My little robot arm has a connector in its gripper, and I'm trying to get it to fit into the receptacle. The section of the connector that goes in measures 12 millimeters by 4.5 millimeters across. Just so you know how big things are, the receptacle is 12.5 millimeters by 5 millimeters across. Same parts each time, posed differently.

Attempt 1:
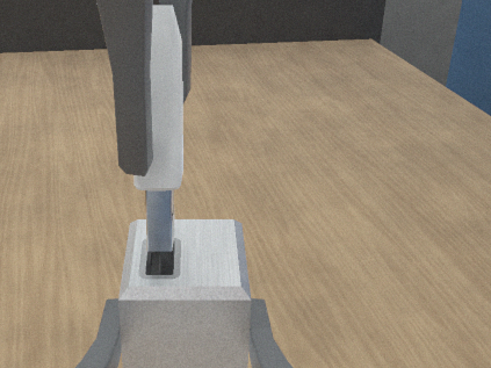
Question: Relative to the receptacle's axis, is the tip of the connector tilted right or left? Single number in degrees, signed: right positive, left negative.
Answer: -0.2

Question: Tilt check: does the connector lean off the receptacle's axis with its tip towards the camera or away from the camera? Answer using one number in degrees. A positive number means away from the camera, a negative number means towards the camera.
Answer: -12.1

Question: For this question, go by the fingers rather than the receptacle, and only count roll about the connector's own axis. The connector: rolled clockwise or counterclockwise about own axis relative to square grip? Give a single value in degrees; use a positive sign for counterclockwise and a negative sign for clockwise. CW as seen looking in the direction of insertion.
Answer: +13.0

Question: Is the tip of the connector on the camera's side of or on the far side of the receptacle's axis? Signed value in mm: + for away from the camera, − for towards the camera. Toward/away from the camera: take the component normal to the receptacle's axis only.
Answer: +3

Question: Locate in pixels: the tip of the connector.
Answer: (161, 242)

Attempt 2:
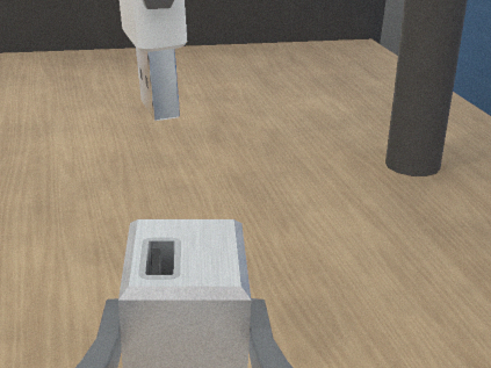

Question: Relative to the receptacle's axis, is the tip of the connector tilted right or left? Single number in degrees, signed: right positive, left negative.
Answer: +3.8

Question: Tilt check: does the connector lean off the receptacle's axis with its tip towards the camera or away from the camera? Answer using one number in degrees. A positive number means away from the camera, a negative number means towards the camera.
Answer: -1.1

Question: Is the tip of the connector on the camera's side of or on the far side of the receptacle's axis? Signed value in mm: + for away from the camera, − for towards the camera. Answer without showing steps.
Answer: +5

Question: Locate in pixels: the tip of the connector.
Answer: (160, 108)

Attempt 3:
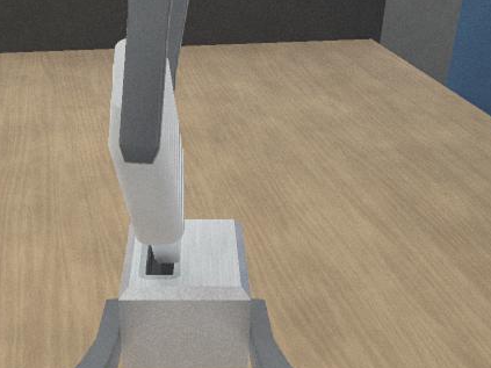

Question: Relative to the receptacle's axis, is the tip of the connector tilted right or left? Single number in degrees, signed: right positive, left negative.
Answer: +6.2

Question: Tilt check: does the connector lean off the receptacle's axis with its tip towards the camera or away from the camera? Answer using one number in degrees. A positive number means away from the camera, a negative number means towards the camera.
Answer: +30.2

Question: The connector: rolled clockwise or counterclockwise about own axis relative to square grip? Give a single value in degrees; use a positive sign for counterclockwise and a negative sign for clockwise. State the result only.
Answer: -7.3

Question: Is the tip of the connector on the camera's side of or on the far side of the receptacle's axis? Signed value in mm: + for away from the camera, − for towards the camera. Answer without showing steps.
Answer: 0

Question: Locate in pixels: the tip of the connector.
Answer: (168, 234)
